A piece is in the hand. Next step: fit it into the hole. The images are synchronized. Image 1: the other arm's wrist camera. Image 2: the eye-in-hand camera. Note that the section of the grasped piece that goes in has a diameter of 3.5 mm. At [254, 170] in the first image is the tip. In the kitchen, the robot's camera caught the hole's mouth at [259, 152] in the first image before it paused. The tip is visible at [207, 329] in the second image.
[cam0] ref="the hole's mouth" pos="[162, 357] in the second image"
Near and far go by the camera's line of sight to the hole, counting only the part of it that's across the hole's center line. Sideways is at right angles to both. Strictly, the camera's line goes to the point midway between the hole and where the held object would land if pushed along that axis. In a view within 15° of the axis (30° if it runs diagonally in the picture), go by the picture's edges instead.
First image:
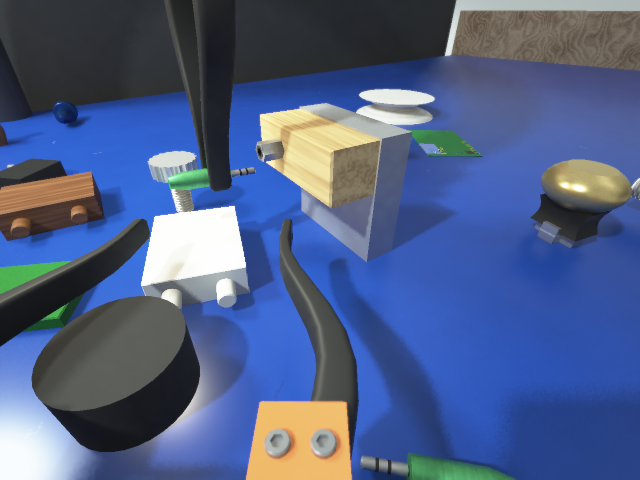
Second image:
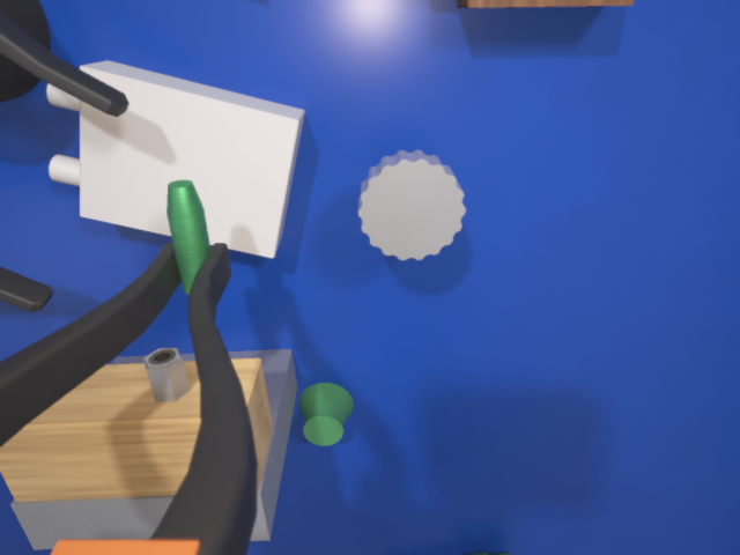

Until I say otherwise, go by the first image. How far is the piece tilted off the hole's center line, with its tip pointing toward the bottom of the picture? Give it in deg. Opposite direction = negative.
4.0
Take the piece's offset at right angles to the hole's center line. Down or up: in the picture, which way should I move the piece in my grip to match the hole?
up
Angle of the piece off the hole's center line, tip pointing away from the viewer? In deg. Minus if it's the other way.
-1.5
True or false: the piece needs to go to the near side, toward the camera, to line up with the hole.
True
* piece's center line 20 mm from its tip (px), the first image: [217, 175]
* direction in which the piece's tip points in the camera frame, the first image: [0.85, -0.24, 0.46]
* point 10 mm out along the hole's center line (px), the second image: [153, 324]
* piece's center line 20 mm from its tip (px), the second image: [196, 267]
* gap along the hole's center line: 0 mm
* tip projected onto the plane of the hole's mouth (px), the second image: [207, 329]
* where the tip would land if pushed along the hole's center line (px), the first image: [254, 170]
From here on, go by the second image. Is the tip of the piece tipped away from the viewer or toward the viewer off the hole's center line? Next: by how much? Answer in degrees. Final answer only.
away, 4.0°
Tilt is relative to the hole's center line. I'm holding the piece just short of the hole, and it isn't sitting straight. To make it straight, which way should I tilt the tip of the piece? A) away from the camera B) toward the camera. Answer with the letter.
B
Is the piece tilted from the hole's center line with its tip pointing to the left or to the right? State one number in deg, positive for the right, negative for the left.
-1.4
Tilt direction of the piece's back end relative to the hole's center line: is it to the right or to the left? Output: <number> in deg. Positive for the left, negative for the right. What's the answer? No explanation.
-1.4
